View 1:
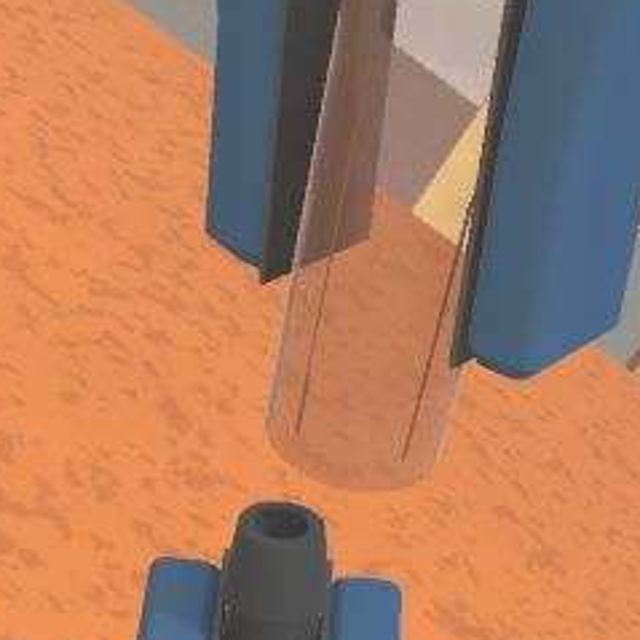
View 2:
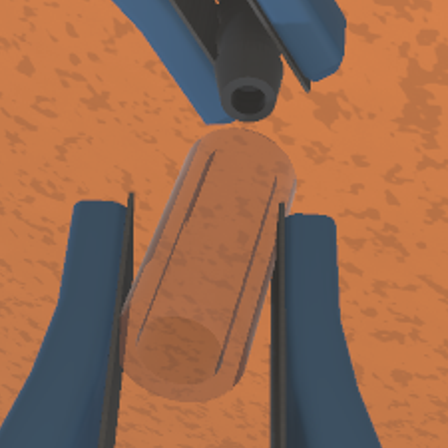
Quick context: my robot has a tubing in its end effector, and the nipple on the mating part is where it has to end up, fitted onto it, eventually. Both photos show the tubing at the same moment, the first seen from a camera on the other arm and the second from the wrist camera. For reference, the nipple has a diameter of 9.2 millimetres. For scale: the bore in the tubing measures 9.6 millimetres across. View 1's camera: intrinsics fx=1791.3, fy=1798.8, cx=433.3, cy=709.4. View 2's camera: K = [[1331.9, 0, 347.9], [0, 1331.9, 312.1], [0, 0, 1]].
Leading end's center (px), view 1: [352, 433]
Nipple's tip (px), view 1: [281, 524]
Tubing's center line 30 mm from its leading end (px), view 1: [427, 112]
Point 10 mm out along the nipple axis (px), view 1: [292, 416]
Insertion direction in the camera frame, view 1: [-0.14, 0.79, 0.60]
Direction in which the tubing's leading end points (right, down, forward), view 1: [-0.21, 0.65, 0.73]
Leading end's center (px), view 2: [240, 176]
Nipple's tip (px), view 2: [248, 100]
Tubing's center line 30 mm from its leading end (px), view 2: [191, 316]
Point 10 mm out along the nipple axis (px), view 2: [247, 148]
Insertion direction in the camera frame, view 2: [-0.04, -0.71, 0.70]
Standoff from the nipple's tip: 5 mm
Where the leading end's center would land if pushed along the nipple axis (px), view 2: [241, 150]
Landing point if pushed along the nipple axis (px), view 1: [345, 490]
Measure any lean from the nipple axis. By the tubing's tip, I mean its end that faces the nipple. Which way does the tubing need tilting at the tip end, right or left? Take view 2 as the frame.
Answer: Left
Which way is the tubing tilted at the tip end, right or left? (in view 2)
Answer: Right
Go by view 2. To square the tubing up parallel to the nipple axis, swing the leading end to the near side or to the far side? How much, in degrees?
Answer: Near side, 7 deg
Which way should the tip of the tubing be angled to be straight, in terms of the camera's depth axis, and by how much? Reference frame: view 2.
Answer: Toward the camera, 7°
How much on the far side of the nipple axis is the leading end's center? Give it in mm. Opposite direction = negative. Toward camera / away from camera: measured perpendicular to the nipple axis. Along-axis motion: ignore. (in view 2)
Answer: 8
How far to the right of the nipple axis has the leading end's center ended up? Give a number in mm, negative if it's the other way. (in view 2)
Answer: -1
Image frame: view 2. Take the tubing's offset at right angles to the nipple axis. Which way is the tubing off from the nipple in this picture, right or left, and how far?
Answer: Left, 1 mm
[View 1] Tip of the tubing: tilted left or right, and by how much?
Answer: Left by 5°
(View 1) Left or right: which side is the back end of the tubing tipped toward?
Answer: Right
